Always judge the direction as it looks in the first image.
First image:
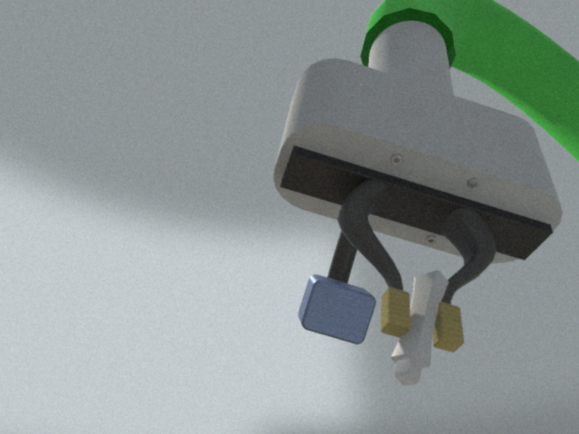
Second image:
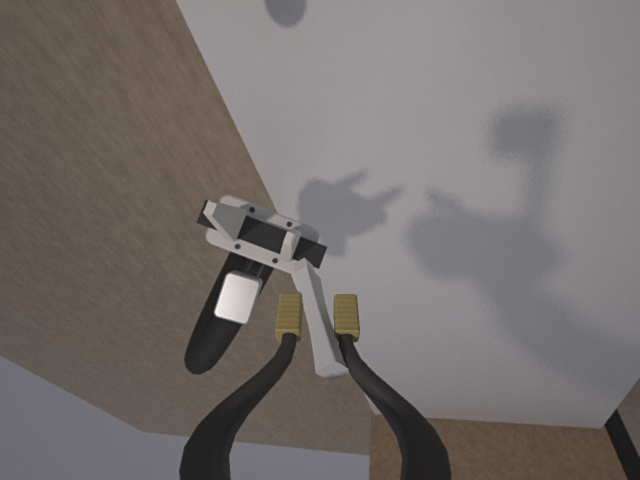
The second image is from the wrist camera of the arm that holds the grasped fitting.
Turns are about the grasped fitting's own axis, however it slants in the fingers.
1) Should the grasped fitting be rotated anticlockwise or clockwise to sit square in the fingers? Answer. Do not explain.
Anticlockwise
